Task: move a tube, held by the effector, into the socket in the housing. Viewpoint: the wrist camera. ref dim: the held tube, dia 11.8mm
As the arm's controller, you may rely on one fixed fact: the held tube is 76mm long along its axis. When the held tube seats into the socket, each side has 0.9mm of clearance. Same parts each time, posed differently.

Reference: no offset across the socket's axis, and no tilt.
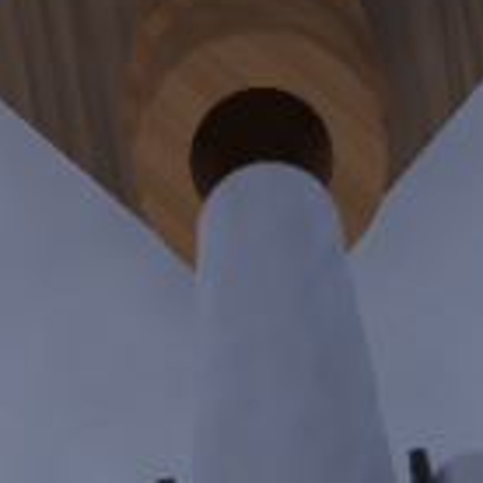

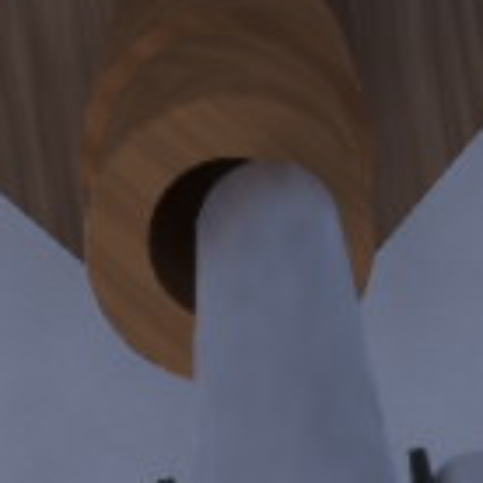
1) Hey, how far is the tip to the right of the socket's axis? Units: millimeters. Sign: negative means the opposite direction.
3
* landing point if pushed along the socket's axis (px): (268, 228)
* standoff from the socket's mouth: 1 mm

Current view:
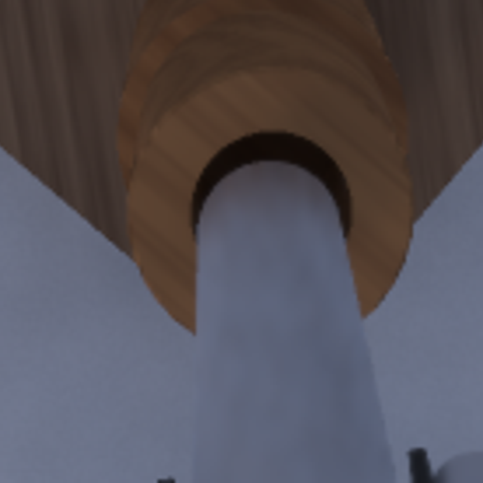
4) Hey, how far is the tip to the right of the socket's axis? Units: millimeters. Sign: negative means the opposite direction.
0
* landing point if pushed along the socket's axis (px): (268, 221)
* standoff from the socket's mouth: 3 mm

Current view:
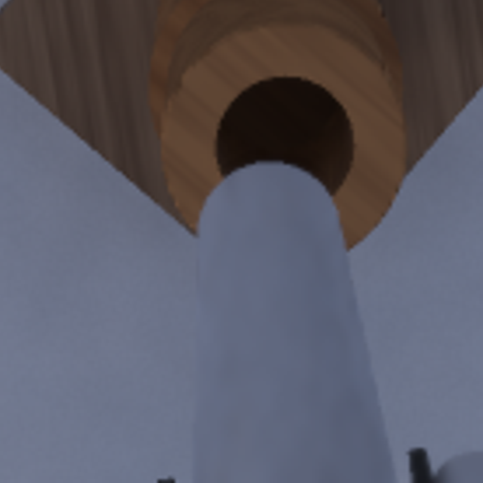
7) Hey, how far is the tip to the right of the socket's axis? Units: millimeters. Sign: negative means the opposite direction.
-2
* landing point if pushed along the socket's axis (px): (259, 140)
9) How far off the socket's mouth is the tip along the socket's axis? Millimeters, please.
Can't tell exactly from nearly end-on: about 21 to 42 mm. A look from the side would settle it.

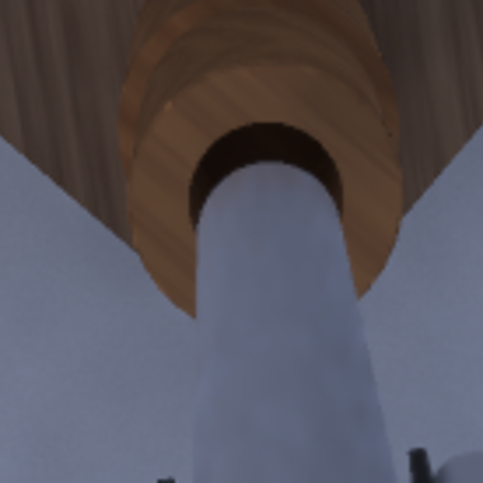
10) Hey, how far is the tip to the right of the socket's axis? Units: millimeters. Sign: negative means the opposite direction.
0
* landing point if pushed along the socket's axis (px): (265, 199)
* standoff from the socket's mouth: 10 mm

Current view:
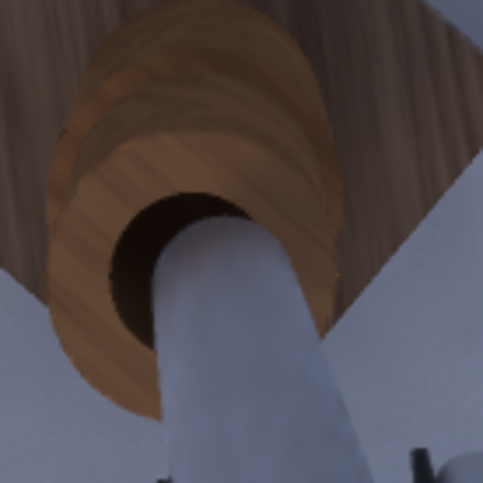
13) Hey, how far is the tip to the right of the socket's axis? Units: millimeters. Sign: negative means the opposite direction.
3
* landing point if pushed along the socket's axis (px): (223, 287)
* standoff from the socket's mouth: 1 mm
